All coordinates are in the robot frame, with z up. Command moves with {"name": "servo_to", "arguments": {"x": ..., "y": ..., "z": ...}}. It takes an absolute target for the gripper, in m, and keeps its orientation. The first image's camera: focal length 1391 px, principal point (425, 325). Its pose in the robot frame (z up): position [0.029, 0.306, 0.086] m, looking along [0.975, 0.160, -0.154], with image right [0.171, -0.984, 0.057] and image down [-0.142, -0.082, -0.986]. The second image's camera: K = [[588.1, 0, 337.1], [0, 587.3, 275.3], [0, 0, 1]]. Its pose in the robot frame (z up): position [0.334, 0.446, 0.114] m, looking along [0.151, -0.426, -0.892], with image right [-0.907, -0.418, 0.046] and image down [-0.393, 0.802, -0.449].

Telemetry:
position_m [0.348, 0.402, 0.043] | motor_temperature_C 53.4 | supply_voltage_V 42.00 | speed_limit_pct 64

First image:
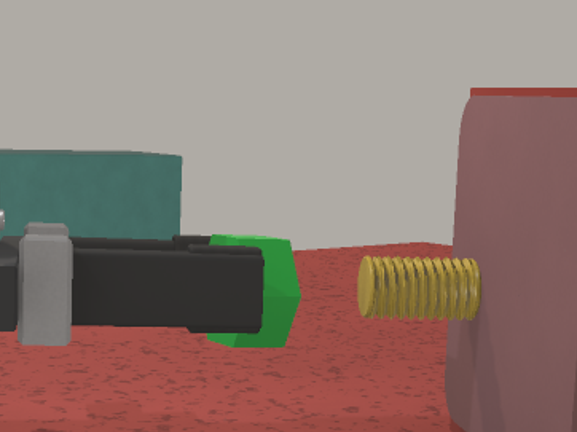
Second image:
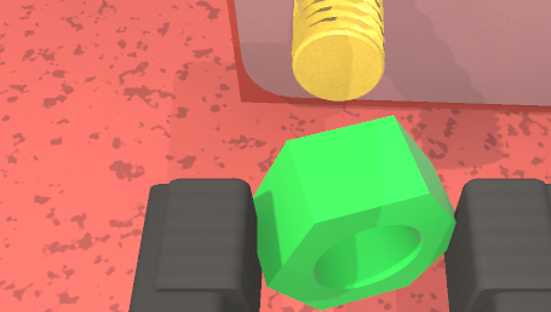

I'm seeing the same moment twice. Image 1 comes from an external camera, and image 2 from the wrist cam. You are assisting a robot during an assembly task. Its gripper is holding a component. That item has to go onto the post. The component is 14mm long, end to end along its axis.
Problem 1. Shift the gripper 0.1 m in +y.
{"name": "servo_to", "arguments": {"x": 0.348, "y": 0.502, "z": 0.043}}
